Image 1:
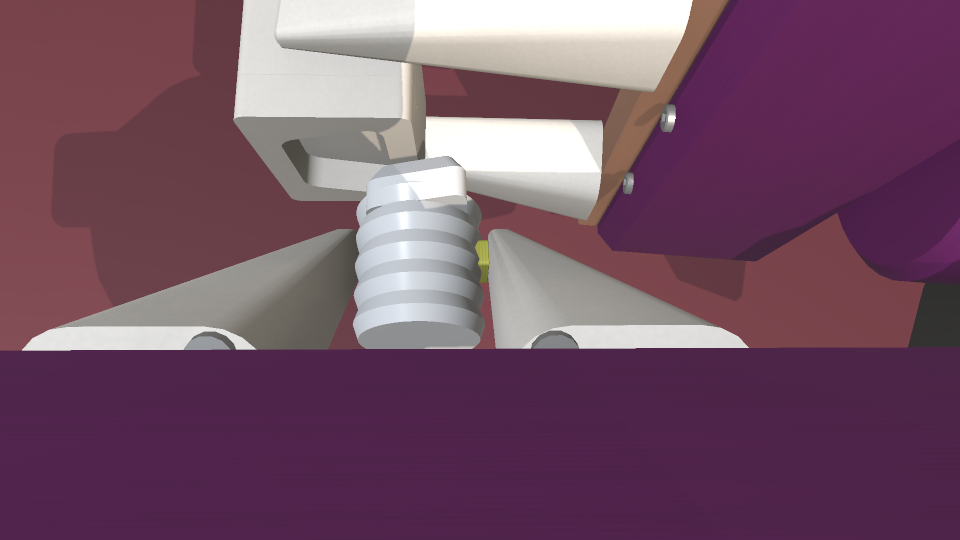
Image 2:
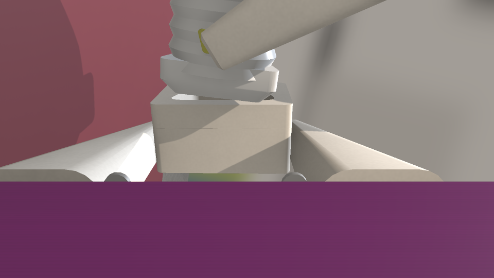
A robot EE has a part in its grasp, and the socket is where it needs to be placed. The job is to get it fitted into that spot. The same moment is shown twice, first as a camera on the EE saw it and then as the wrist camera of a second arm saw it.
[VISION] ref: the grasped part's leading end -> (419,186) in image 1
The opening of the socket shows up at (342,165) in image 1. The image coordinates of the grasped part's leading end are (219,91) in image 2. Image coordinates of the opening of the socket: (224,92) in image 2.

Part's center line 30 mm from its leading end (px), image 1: (419,329)
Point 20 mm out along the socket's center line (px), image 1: (338,260)
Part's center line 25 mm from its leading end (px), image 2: (226,4)
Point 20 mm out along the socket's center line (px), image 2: (223,33)
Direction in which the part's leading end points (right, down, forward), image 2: [-0.11, 0.91, 0.39]
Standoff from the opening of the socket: 4.3 mm
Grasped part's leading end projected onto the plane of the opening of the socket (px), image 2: (219,104)
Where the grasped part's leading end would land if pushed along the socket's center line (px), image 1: (419,166)
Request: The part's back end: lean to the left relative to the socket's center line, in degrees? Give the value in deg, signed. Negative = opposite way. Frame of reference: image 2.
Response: -6
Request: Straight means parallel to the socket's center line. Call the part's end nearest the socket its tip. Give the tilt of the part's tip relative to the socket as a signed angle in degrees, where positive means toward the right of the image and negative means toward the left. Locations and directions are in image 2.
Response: -6°
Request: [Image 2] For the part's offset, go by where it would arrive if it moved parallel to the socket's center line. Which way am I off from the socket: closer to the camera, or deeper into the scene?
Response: Closer to the camera.
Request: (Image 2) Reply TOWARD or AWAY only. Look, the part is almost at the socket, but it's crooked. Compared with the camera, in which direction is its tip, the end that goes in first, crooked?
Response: AWAY
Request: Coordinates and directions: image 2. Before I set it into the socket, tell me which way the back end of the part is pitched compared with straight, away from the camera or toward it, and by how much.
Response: Toward the camera by 2°
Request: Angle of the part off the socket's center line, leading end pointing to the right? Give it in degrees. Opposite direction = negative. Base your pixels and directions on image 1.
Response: -1
